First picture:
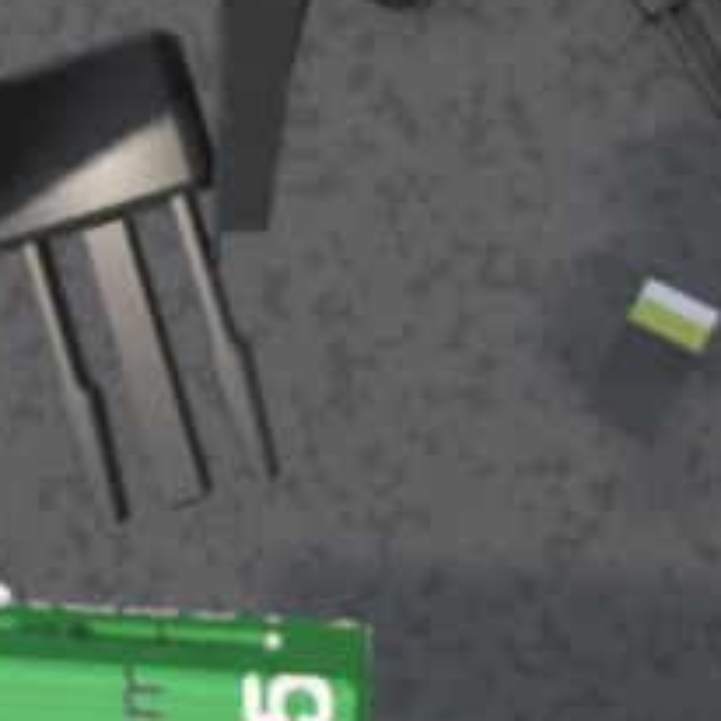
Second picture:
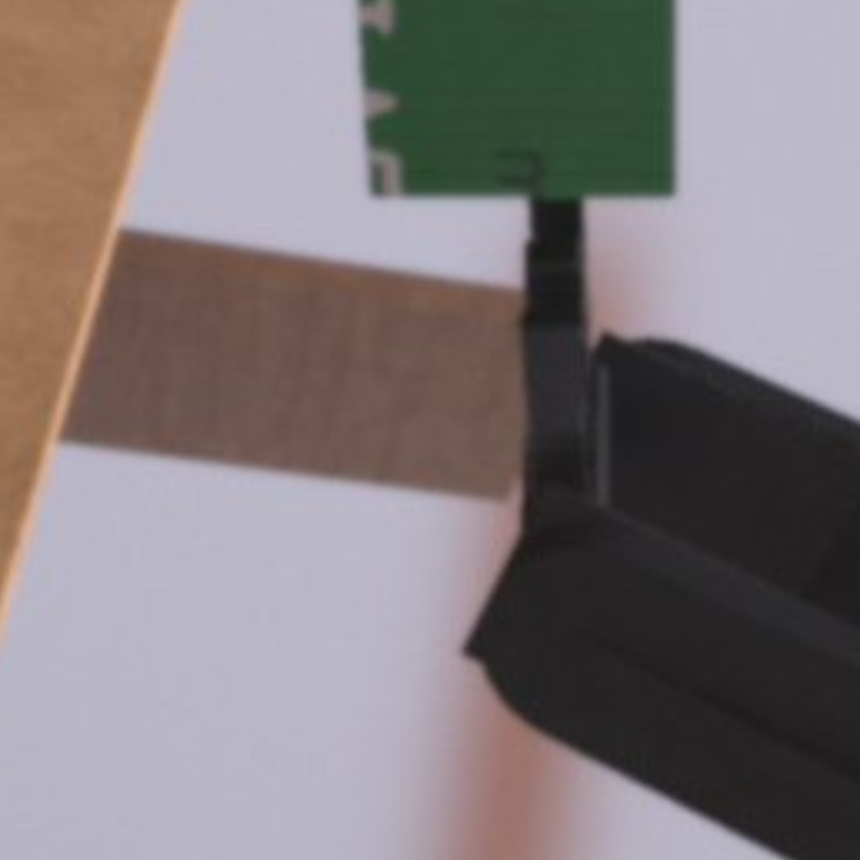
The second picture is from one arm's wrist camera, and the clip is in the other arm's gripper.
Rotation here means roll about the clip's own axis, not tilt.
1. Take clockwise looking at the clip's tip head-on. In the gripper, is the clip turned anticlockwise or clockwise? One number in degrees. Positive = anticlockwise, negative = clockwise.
+11

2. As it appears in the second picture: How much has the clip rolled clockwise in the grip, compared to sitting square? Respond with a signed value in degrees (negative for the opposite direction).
-11
